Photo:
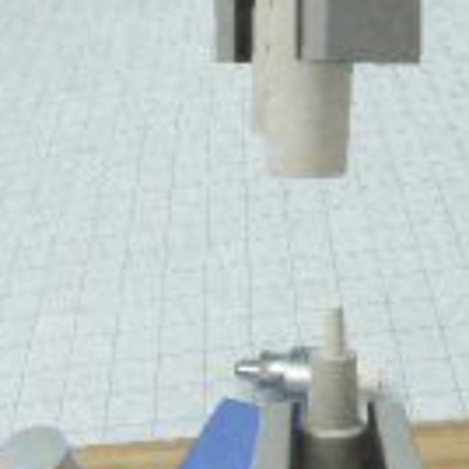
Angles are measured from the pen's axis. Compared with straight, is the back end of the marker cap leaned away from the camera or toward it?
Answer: Toward the camera

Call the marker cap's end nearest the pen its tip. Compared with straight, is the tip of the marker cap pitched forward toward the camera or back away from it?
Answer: The tip is pitched back away from the camera.

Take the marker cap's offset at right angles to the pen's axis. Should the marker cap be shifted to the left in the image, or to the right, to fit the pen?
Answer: It should be shifted to the right.

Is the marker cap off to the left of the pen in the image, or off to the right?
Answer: It's off to the left.

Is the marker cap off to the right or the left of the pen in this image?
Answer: The left
